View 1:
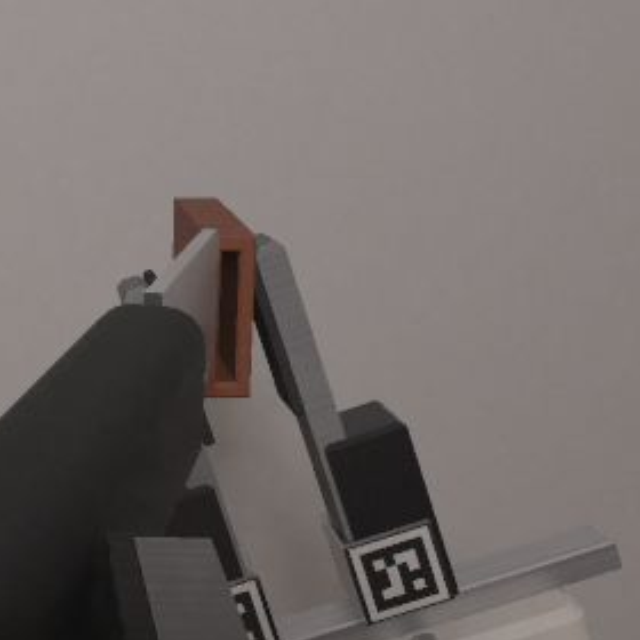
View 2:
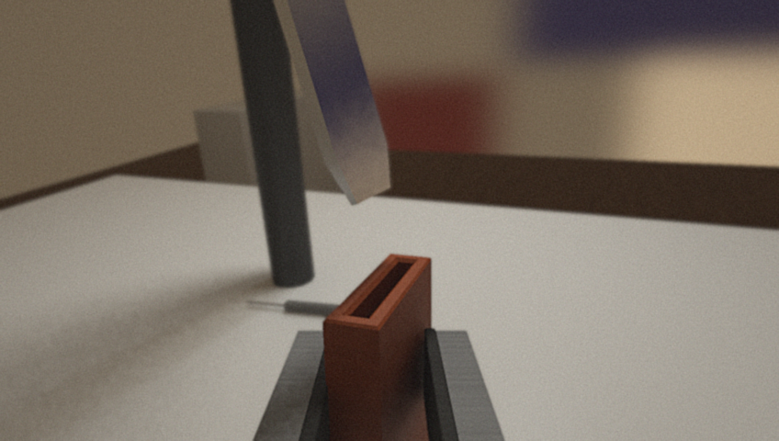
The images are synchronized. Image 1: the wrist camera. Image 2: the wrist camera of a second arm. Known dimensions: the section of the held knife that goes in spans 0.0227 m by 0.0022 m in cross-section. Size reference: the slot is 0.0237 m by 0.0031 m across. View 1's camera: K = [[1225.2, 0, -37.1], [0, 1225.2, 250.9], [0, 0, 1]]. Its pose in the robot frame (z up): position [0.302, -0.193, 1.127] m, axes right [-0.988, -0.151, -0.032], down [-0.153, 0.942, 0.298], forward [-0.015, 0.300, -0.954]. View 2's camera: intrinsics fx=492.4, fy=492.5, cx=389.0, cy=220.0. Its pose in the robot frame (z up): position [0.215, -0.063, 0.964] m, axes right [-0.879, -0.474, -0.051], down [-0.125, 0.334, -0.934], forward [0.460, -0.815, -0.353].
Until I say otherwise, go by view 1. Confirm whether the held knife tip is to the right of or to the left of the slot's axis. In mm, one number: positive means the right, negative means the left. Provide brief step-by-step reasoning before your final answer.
Tip at (214, 290), slot at (228, 318)
Gap along the axis ≈ 12.7 mm
Pushed straight in, it lands at (201, 272)
Its miss has a component of 29.2 px to the left
Scale that way ≈ 5.79 px/mm
Offset = 29.2 / 5.79 = 5.0 mm
Answer: -5.0
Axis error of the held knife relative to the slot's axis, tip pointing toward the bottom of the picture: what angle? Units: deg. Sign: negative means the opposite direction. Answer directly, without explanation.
+2
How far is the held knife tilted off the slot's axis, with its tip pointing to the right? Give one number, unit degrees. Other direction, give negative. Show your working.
Tip at (214, 290)
50 mm back along its center line: (160, 369)
If it were straight, that would be at (283, 388)
The difference has a component of 119.5 px to the left
At about 8.11 px/mm, that's 119.5 / 8.11 = 14.7 mm
Its rear end leans asin(14.7 / 50) = 17° that way, so its tip points to the right
Answer: +17
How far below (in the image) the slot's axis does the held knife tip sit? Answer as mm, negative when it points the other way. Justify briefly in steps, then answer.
Tip at (214, 290), slot at (228, 318)
Gap along the axis ≈ 12.7 mm
Pushed straight in, it lands at (201, 272)
Its miss has a component of 45.8 px toward the top of the picture
Scale that way ≈ 5.59 px/mm
Offset = 45.8 / 5.59 = 8.2 mm
Answer: -8.2
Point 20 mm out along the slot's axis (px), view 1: (251, 352)
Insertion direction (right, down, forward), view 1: [0.03, -0.21, 0.98]
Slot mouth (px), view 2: (385, 283)
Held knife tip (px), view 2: (372, 195)
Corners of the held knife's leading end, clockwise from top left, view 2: (351, 205), (385, 188), (390, 187), (357, 204)
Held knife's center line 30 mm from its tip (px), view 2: (320, 25)
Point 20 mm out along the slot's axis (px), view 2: (382, 162)
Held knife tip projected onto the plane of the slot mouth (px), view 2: (374, 263)
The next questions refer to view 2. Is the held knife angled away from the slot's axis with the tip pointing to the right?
Yes
